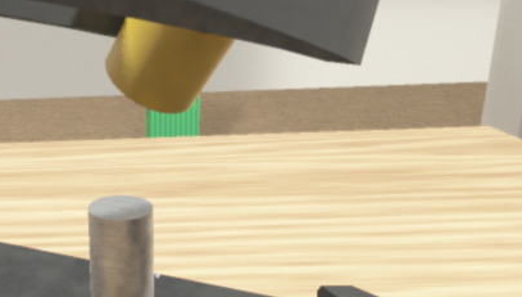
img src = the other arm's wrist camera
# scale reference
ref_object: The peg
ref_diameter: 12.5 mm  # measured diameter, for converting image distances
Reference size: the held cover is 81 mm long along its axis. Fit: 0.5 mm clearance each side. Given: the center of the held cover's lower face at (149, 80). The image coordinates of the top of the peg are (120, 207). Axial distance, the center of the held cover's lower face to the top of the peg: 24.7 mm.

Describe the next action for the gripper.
Swing the held cover's tail end 25° to the left and 25° away from the viewer, pivoting on its bottom. Shift the held cover 5.5 mm to the left and 2.5 mm away from the viewer. Then slide it straight on.
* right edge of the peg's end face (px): (153, 207)
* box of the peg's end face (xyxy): [87, 195, 153, 220]
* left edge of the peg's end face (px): (87, 207)
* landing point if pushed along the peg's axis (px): (149, 212)
